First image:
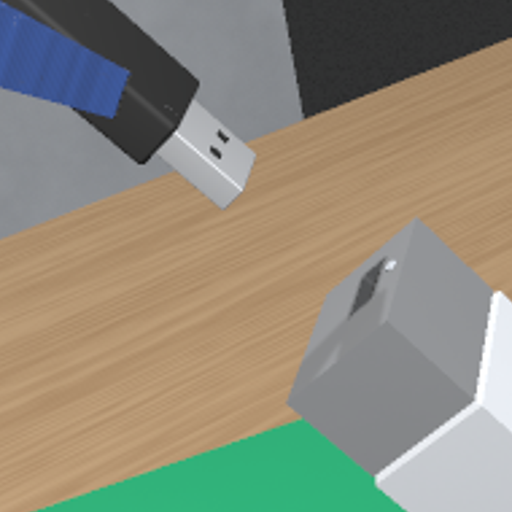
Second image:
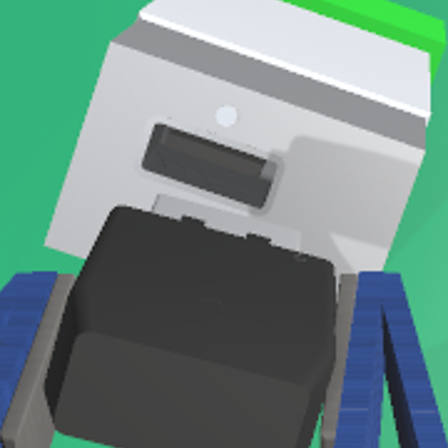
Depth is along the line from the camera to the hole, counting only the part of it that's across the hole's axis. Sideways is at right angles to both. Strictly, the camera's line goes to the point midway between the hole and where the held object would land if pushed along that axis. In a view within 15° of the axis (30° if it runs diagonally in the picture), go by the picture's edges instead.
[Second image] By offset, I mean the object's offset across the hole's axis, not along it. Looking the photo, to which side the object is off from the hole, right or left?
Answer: Right
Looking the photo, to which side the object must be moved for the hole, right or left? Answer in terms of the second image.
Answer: Left
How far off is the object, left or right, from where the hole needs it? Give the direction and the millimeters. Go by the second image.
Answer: 4.1 mm right
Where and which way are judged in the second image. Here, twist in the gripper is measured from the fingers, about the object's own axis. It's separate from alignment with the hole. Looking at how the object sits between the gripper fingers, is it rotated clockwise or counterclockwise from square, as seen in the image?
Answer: Clockwise
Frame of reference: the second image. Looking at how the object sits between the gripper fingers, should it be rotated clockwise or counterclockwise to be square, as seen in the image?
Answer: Counterclockwise
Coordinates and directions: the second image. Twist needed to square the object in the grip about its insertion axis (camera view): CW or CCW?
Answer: CCW
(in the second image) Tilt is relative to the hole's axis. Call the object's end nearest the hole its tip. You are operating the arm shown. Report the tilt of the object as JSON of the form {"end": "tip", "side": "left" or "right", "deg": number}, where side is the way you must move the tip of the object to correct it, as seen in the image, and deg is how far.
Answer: {"end": "tip", "side": "right", "deg": 3}
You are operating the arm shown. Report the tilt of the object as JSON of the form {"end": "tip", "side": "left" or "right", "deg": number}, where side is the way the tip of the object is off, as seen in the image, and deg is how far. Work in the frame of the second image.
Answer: {"end": "tip", "side": "left", "deg": 3}
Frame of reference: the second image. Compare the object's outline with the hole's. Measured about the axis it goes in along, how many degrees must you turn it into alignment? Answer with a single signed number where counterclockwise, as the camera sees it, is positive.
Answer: -3 degrees
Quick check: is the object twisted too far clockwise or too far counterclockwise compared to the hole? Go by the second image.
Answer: counterclockwise
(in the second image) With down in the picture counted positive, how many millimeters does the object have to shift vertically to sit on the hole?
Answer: -0.7 mm
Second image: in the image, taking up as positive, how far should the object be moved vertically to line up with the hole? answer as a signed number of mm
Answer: +0.7 mm
